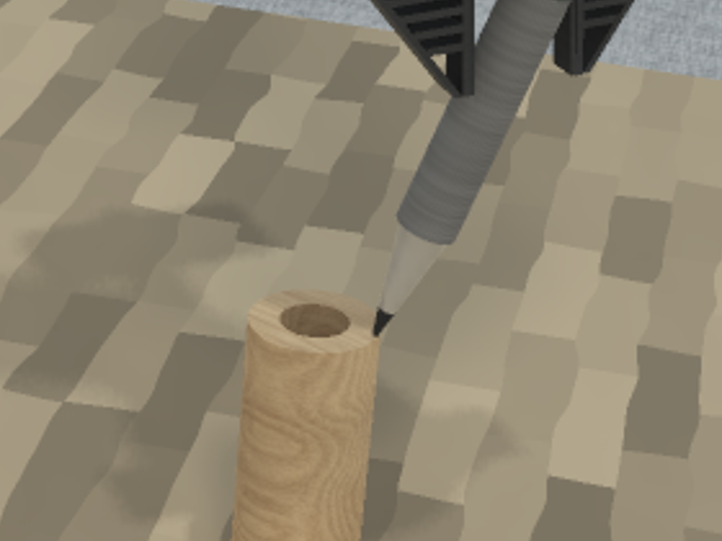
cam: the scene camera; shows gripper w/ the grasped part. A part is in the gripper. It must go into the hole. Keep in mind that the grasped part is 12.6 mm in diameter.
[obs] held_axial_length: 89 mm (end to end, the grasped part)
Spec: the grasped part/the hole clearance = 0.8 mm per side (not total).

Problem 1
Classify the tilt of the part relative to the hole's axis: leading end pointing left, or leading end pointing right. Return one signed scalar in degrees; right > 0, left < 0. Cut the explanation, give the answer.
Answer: -18
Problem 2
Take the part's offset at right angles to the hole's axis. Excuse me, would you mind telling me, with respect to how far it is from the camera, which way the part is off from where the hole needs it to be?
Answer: Too near the camera
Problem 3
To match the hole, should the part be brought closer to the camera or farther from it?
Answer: Farther
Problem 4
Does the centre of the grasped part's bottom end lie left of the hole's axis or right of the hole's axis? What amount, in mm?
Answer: 12 mm right
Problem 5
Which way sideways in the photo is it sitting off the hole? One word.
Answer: right
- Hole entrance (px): (314, 320)
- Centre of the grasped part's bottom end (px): (374, 335)
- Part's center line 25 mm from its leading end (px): (424, 230)
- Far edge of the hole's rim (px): (316, 304)
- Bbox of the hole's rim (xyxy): [279, 304, 350, 337]
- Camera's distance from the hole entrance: 46.8 cm
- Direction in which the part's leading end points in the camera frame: [-0.39, 0.84, 0.39]
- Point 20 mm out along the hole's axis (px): (322, 230)
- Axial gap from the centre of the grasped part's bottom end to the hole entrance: 0 mm
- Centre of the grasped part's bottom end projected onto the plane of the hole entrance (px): (374, 336)
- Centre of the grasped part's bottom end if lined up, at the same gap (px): (314, 319)
